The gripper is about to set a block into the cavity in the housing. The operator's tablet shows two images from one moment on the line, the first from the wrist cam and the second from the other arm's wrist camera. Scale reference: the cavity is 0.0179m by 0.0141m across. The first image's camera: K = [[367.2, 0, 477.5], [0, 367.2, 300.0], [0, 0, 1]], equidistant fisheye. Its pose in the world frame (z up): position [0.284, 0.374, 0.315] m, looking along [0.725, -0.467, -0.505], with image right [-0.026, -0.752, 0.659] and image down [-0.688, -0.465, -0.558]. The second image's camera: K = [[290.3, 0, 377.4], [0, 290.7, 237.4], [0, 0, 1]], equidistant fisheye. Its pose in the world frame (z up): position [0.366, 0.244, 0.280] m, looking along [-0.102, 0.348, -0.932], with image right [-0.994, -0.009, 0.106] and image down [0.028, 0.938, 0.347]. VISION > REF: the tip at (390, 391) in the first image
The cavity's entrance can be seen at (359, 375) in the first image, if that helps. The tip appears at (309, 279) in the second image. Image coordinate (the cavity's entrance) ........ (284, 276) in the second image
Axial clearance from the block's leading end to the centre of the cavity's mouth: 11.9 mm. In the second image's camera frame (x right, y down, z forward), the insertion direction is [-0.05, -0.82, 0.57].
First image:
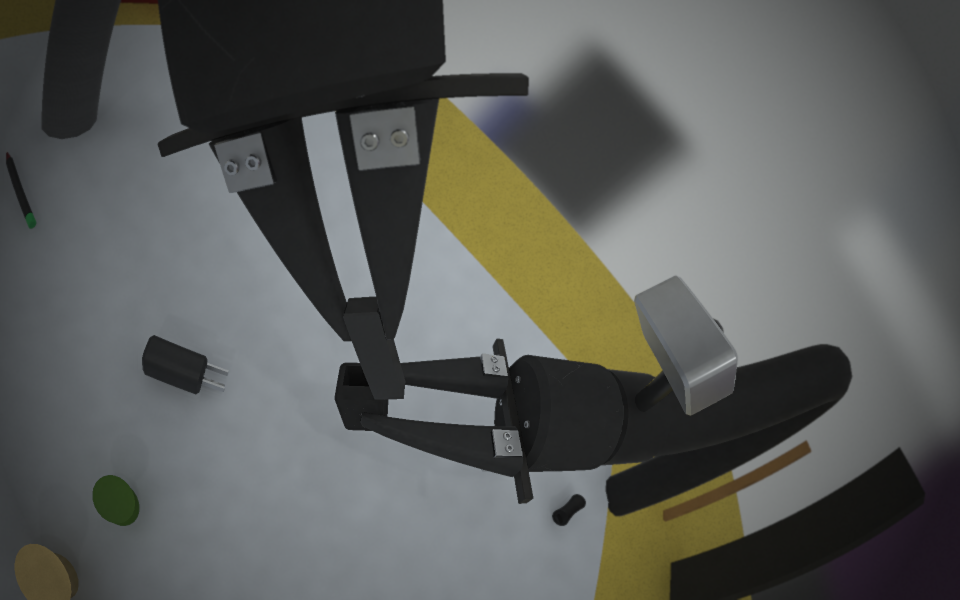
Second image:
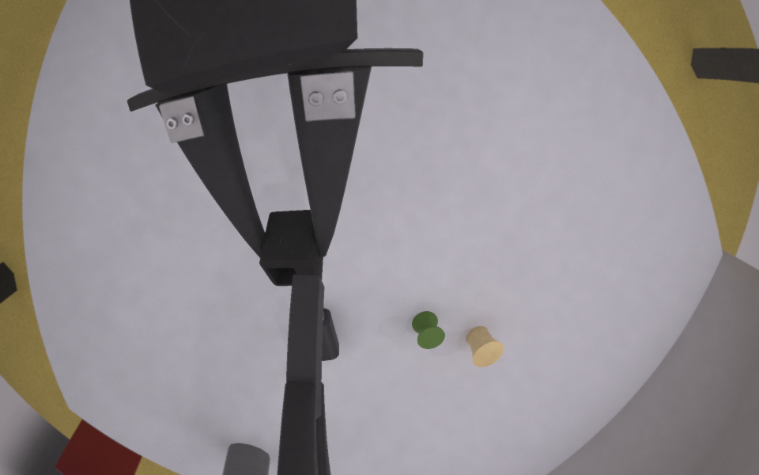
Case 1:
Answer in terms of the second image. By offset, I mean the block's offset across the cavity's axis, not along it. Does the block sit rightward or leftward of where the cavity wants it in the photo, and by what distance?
Rightward, 11.7 mm

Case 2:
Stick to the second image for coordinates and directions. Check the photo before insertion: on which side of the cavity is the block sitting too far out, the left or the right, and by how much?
The right, 11.7 mm

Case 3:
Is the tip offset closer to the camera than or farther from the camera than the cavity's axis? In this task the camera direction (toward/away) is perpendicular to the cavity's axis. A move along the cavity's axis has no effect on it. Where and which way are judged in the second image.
Closer

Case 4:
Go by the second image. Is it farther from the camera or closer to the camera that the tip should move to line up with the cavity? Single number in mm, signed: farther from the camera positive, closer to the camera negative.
24.0

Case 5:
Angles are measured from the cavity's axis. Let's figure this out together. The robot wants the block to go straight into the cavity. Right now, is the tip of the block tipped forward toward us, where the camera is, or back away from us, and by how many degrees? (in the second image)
Forward toward us, 8 degrees.

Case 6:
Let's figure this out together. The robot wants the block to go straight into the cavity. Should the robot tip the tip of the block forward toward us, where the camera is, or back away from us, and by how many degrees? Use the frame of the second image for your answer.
Back away from us, 8 degrees.
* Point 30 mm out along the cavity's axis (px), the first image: (352, 340)
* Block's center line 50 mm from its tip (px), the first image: (367, 319)
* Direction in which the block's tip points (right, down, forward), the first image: [0.03, 0.76, 0.65]
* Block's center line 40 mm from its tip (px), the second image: (304, 374)
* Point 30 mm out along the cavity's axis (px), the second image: (279, 332)
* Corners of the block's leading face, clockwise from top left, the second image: (295, 273), (318, 274), (322, 284), (301, 284)
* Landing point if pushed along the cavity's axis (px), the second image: (311, 255)
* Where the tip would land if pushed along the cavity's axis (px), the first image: (392, 403)

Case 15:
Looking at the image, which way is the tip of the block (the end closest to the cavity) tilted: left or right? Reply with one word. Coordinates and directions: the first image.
right

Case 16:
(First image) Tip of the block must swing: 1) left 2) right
1
